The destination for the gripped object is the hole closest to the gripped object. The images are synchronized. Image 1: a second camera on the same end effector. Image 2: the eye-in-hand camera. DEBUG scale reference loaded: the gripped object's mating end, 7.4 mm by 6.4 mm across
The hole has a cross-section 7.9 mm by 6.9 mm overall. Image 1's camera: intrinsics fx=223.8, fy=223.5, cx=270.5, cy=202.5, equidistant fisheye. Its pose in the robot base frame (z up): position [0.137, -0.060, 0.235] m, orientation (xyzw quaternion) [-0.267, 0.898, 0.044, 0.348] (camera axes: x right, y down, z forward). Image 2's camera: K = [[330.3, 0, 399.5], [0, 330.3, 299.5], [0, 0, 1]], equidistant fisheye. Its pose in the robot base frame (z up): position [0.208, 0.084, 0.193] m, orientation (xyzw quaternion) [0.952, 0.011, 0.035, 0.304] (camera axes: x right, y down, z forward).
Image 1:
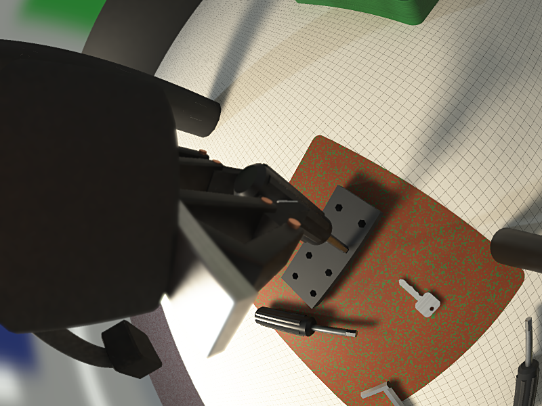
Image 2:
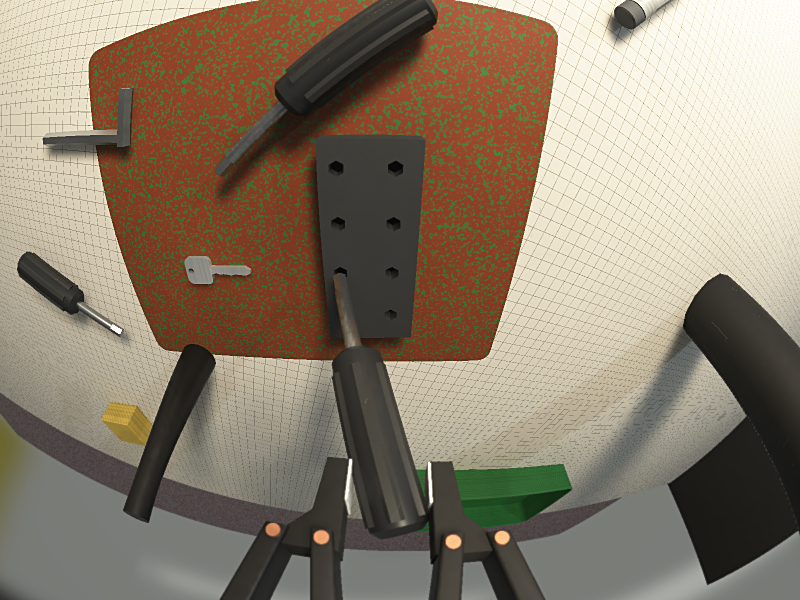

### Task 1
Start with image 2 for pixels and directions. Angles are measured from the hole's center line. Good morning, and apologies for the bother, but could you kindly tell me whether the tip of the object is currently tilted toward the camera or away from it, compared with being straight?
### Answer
Toward
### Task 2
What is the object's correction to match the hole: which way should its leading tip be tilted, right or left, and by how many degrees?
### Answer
Right, 15 degrees
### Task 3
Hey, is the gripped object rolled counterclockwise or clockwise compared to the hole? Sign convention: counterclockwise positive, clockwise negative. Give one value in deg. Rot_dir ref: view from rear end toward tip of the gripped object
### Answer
0
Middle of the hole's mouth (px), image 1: (345, 249)
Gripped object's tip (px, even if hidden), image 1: (344, 249)
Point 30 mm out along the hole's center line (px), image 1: (331, 252)
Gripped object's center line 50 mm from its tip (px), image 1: (318, 230)
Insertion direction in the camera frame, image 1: [0.65, 0.11, 0.75]
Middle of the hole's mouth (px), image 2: (340, 273)
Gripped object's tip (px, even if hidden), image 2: (339, 277)
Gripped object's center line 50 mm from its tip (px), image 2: (356, 360)
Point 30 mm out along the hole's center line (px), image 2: (334, 307)
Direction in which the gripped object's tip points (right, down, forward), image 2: [-0.26, -0.75, 0.60]
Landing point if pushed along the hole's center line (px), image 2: (339, 274)
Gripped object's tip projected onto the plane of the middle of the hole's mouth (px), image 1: (345, 249)
